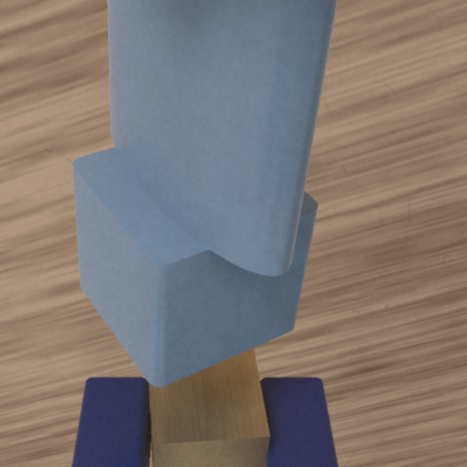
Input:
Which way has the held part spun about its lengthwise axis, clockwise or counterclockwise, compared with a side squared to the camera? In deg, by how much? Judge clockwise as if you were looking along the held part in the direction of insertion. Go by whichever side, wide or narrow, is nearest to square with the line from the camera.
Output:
counterclockwise, 33 degrees
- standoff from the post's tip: 14 mm
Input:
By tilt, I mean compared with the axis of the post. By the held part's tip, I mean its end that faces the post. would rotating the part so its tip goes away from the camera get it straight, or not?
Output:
yes
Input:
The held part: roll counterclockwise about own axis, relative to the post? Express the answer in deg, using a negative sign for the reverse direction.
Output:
+26
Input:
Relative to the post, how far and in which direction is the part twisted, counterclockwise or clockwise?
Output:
It's twisted 26° counterclockwise.
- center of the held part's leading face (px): [185, 305]
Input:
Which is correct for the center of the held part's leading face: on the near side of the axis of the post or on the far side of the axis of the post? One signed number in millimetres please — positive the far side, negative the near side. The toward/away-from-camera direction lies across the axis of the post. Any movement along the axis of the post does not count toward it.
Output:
+3
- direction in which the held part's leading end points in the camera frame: [-0.05, 0.73, 0.68]
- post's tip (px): [206, 393]
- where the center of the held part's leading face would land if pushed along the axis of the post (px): [185, 373]
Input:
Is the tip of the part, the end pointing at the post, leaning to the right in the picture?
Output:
No
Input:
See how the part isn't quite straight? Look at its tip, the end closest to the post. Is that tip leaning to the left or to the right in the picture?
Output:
Left
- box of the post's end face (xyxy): [147, 346, 270, 444]
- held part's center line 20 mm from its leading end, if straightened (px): [186, 185]
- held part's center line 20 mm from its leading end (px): [193, 181]
